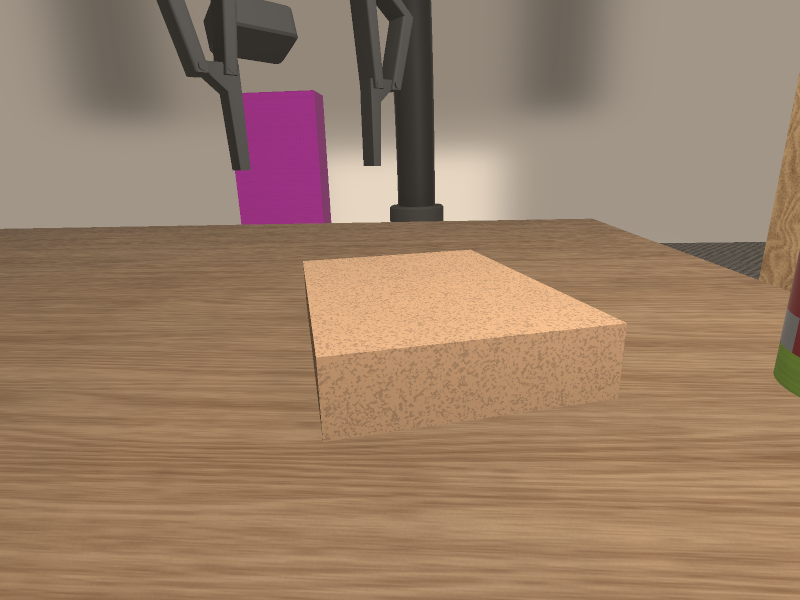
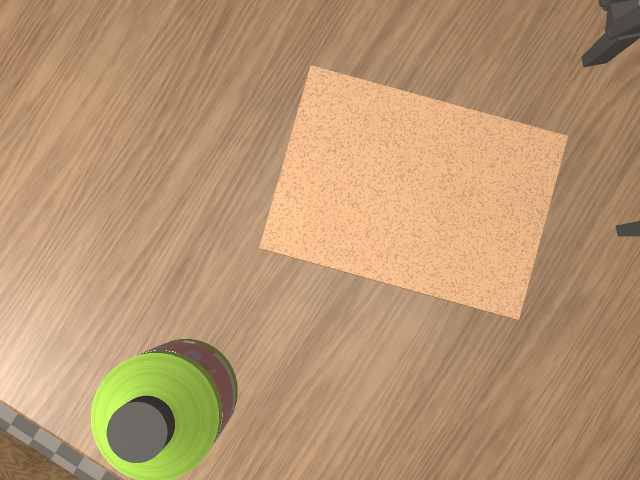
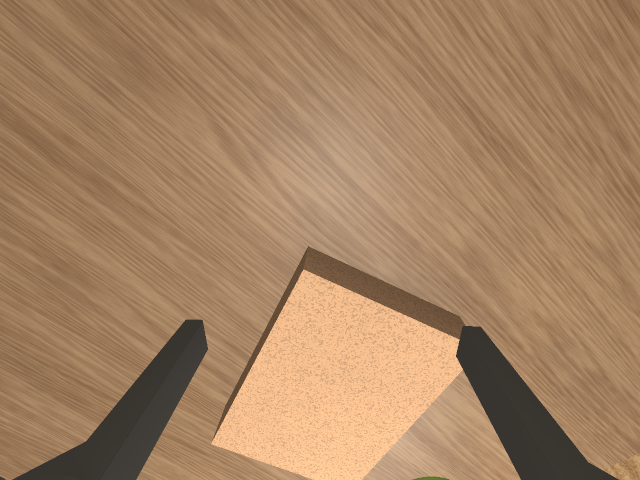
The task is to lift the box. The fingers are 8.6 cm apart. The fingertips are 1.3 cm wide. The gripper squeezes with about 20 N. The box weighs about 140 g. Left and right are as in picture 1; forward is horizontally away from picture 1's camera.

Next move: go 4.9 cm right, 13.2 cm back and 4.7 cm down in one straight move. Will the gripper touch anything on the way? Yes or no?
No
